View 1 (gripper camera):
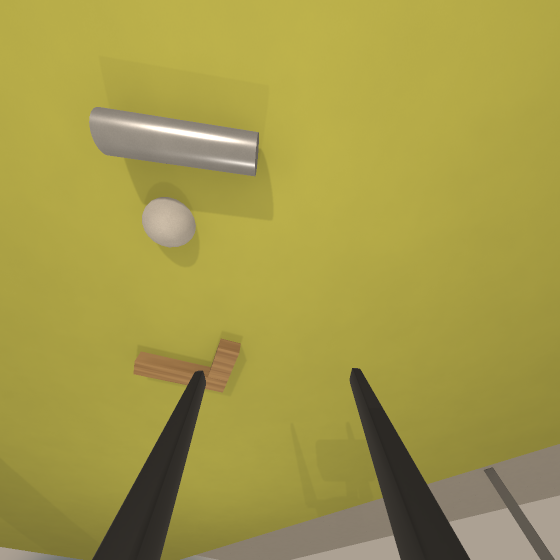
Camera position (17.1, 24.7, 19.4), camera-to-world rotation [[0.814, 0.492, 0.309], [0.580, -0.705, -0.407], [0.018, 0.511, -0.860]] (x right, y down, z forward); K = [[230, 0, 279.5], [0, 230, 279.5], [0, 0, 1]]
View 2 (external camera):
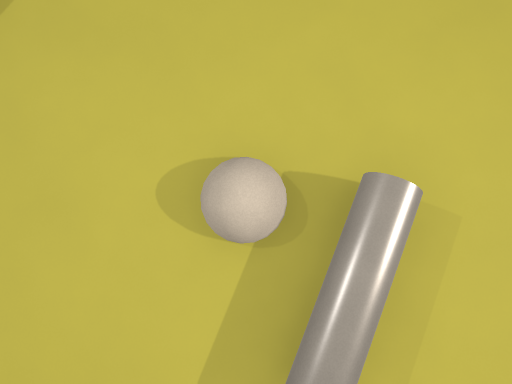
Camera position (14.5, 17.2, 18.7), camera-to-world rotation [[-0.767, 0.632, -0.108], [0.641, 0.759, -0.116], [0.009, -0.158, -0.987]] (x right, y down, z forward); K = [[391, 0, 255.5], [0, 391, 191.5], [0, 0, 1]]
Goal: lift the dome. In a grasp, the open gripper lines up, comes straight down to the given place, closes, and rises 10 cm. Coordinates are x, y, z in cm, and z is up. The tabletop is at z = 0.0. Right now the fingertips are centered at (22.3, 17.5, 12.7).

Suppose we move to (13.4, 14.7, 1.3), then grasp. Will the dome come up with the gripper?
No.
